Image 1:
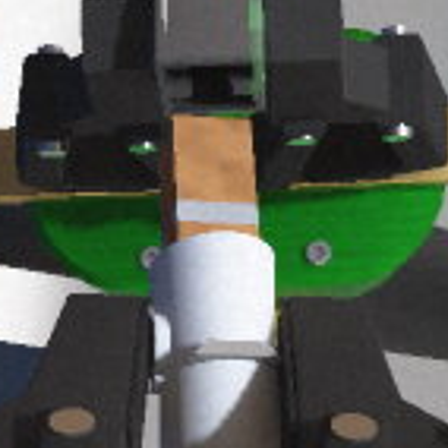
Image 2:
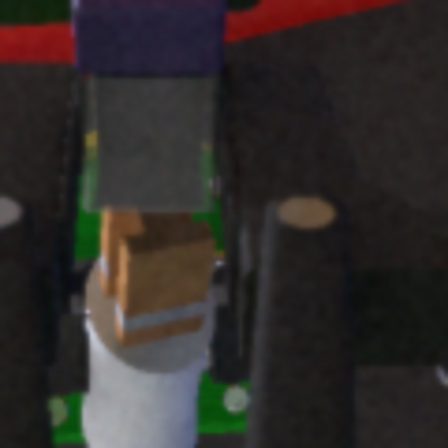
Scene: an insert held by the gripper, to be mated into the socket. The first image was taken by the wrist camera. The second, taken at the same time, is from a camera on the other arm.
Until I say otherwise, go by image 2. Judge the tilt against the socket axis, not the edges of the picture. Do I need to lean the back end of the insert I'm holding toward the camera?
Yes.
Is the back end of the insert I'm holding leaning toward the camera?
No.
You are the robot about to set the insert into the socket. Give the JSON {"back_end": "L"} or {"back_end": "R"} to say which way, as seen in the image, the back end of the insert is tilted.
{"back_end": "L"}
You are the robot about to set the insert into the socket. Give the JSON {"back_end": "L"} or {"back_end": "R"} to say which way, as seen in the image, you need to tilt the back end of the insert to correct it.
{"back_end": "R"}
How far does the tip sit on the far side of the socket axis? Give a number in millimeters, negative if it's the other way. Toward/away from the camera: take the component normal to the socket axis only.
-1.0
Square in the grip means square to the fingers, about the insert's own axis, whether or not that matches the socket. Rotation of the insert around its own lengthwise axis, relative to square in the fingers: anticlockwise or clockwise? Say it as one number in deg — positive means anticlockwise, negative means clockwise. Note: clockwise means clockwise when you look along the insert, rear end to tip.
-13
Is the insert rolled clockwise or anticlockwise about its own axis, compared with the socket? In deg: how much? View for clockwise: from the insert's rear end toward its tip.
clockwise, 16 deg
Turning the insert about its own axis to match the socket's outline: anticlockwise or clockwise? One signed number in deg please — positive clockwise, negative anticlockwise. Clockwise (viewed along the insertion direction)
-16
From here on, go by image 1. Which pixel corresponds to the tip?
[202, 138]
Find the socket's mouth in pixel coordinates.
[210, 89]
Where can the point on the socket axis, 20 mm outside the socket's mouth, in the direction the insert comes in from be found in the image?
[211, 229]
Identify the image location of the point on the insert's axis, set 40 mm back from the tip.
[220, 425]
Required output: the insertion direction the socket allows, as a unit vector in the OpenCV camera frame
[0.00, -0.96, 0.27]
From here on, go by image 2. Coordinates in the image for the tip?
[159, 212]
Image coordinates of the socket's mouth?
[149, 166]
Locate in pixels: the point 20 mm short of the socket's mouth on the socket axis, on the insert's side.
[149, 279]
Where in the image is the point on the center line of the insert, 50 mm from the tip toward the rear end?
[138, 422]
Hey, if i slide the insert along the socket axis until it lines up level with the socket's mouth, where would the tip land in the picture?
[159, 173]
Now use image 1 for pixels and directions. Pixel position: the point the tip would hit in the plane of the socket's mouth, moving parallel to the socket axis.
[202, 93]
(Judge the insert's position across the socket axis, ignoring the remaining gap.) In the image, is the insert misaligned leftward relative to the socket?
Yes
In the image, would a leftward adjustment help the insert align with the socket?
No
